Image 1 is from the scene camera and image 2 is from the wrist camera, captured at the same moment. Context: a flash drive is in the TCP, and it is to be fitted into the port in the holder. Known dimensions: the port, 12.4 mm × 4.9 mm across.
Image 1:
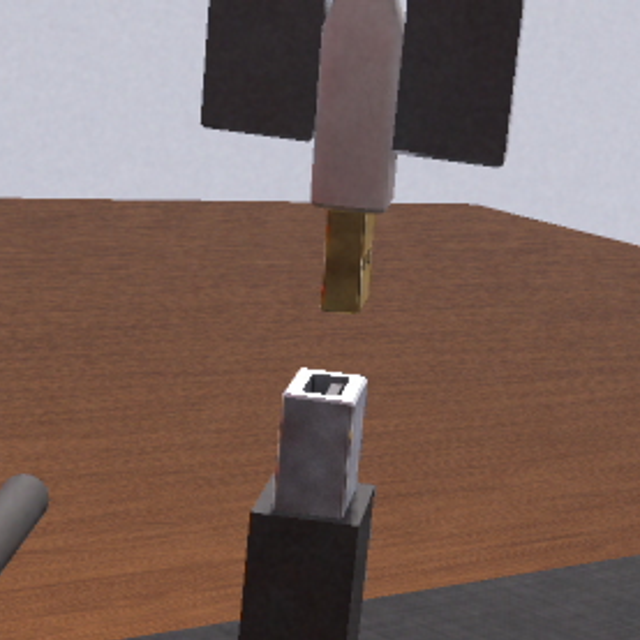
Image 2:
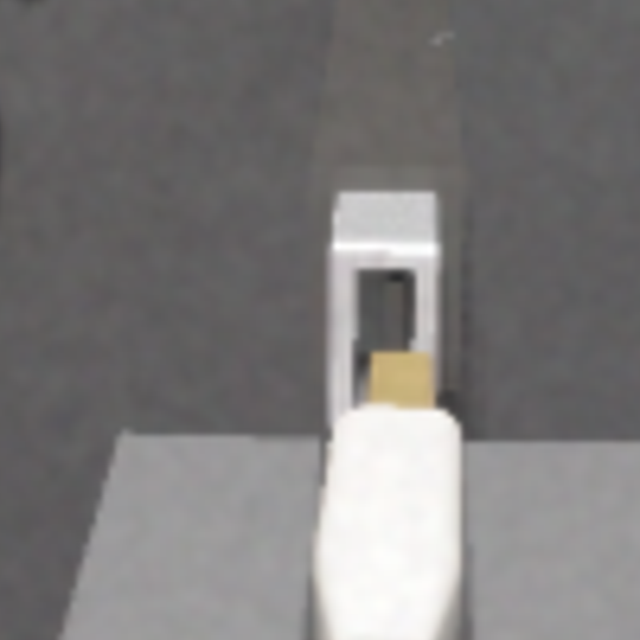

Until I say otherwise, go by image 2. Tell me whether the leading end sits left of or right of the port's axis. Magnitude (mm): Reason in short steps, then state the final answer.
Leading end at [400, 424], port at [383, 342]
Gap along the axis ≈ 10.5 mm
Pushed straight in, it lands at [401, 371]
Its miss has a component of 18.1 px right
Scale that way ≈ 12.48 px/mm
Offset = 18.1 / 12.48 = 1.5 mm
Answer: 1.5 mm right
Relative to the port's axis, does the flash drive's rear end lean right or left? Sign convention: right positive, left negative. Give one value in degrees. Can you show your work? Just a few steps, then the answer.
Leading end at [400, 424]
20 mm back along its center line: [391, 551]
If it were straight, that would be at [399, 548]
The difference has a component of 7.5 px left
At about 15.17 px/mm, that's 7.5 / 15.17 = 0.5 mm
Its rear end leans asin(0.5 / 20) = 1° that way, so its leading end points right
Answer: -1
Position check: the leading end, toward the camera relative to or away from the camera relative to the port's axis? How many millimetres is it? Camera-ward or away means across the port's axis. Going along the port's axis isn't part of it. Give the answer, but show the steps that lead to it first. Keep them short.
Image 2: leading end at [400, 424], port at [383, 342]
Image 1: leading end at [344, 304], port at [326, 384]
Let g be the gap along the axis, d the offset away from image 2's camera, and s the offset to the right in image 2
s ≈ 1.5 mm
In image 2 it looks 6.2 mm out along the axis: 0.37 g + 0.93 d - 0.01 s = 6.2
In image 1 it looks 9.7 mm out along the axis: 0.98 g - 0.2 d - 0.02 s = 9.7
Solving: g = 10.4 mm, d = 2.5 mm
Answer: 2.5 mm away
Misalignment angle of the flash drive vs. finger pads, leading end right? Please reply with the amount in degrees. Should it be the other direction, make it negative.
1
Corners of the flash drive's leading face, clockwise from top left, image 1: [331, 294], [368, 298], [358, 315], [319, 311]
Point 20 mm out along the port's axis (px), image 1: [342, 220]
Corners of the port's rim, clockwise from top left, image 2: [354, 268], [415, 269], [412, 413], [352, 412]
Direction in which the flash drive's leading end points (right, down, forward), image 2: [0.10, -0.31, 0.95]
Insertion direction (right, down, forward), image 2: [0.07, -0.30, 0.95]
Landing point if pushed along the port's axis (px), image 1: [335, 390]
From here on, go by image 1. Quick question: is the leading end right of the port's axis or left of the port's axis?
Right
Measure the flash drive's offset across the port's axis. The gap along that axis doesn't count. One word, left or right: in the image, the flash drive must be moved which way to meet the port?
left
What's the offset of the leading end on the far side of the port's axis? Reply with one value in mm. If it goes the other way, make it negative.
-2.6
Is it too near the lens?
Yes
